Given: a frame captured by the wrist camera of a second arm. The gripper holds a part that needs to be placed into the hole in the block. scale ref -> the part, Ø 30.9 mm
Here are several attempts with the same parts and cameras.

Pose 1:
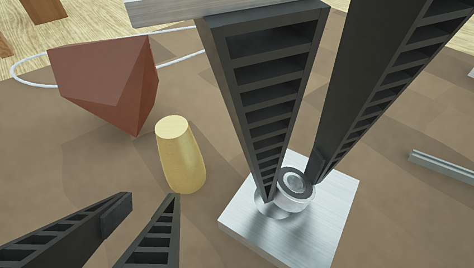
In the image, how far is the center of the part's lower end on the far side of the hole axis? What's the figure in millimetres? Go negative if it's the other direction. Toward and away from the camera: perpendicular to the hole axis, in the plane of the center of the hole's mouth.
2.4
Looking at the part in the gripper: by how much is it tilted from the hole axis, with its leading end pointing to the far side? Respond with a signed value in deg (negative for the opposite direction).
-13
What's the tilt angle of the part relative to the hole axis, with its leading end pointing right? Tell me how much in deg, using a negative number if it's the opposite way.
-16

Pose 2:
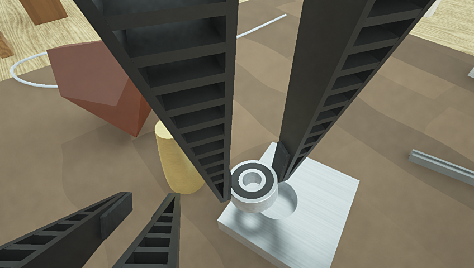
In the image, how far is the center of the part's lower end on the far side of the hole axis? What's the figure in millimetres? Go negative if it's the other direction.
-9.4
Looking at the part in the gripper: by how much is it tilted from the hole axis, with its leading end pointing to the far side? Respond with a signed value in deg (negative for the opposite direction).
-3
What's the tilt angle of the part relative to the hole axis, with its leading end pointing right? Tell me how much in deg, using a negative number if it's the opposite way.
6

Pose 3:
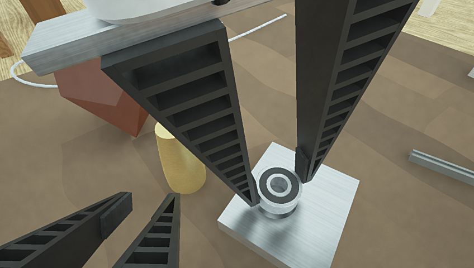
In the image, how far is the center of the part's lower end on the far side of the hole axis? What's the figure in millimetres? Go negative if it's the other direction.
0.1
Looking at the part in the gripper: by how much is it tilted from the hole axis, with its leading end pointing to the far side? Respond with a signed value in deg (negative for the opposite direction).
3
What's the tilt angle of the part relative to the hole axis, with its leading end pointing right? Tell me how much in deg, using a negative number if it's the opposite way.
-2

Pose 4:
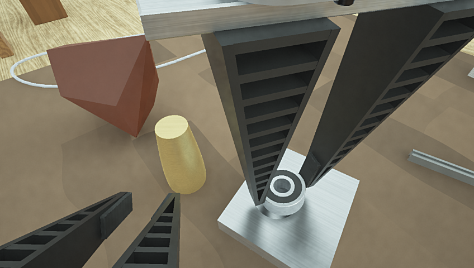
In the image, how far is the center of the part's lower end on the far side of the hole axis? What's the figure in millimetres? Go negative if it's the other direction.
1.4
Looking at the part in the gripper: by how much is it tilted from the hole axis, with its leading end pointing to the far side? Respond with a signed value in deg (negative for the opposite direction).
-1
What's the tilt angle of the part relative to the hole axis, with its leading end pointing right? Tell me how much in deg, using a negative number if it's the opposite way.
7
